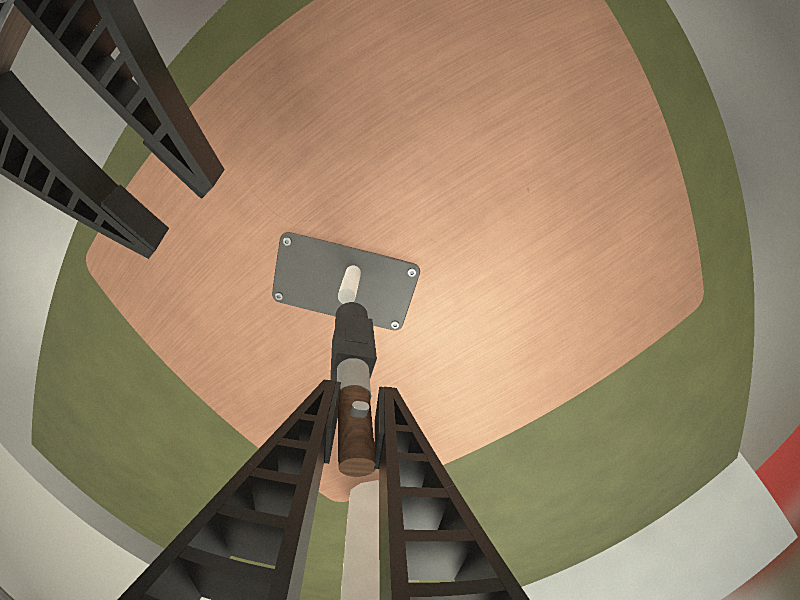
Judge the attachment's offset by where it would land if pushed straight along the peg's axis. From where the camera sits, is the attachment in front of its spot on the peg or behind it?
behind
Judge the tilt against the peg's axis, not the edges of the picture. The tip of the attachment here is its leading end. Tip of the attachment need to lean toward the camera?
No
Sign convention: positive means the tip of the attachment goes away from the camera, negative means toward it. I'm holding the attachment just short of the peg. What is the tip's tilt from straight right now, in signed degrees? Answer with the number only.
-4
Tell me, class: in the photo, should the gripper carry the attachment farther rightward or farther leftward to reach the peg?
It should carry it farther leftward.
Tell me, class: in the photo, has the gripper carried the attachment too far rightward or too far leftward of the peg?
It has carried it too far rightward.
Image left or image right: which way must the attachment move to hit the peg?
Image left
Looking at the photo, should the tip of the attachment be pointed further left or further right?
It should be pointed further right.
